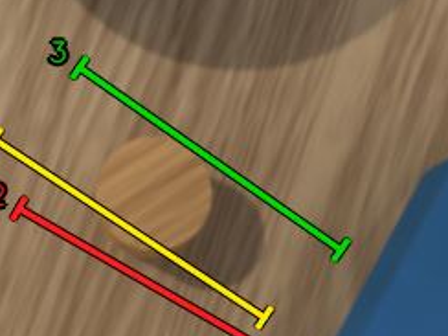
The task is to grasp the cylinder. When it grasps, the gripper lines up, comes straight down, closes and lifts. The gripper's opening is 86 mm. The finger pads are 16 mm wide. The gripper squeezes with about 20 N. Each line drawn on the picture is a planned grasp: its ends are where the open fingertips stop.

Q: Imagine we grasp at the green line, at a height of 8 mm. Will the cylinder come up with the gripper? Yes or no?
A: No
